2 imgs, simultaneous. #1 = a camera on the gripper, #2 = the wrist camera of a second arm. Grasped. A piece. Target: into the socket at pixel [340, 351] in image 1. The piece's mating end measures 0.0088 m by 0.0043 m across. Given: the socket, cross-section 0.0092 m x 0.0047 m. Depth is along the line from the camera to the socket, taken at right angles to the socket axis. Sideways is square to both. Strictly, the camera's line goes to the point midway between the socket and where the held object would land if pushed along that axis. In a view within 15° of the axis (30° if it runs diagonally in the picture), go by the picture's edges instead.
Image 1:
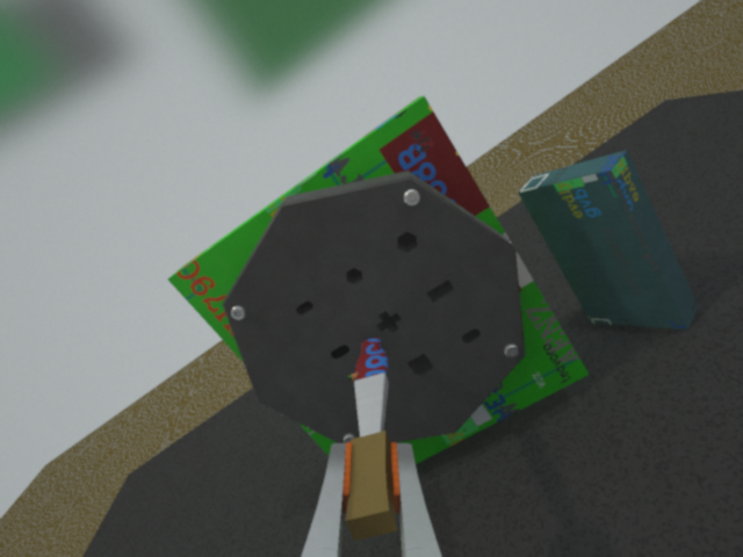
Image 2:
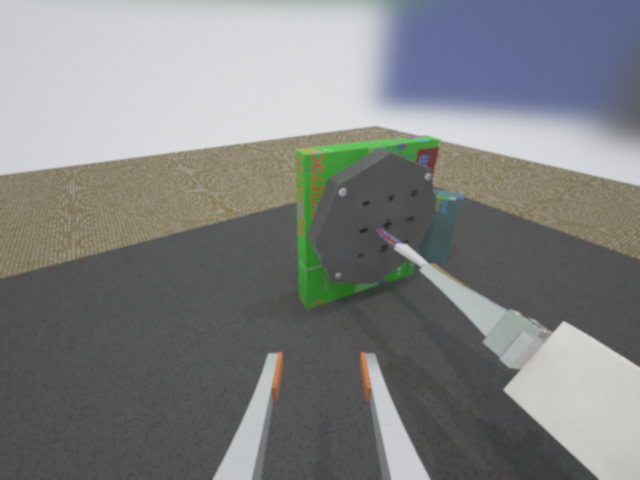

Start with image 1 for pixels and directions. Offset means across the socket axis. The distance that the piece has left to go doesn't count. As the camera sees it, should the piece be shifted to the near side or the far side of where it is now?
the far side
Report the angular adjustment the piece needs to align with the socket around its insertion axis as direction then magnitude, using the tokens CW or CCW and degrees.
CCW 16
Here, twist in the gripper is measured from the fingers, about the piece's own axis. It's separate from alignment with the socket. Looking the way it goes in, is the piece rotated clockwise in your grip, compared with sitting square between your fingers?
No
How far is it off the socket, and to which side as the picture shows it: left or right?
14 mm to the right
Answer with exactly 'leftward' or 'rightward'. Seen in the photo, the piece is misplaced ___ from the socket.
rightward
